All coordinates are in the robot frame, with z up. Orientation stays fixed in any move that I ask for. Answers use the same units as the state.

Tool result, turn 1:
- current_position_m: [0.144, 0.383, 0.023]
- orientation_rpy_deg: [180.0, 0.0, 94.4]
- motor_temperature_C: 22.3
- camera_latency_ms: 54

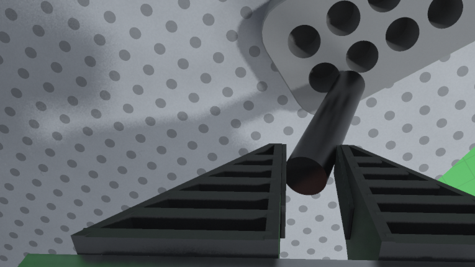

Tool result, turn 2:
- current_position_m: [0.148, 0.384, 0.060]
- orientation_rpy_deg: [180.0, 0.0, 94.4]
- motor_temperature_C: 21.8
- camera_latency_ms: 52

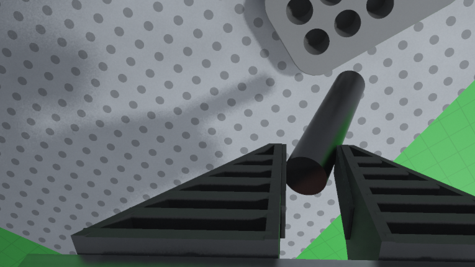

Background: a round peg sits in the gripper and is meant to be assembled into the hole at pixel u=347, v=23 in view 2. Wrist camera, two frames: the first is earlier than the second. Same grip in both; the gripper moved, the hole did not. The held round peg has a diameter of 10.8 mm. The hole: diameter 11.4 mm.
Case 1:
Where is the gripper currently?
[0.148, 0.384, 0.060]

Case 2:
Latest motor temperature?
21.8 C

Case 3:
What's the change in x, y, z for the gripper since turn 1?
[0.004, 0.001, 0.037]
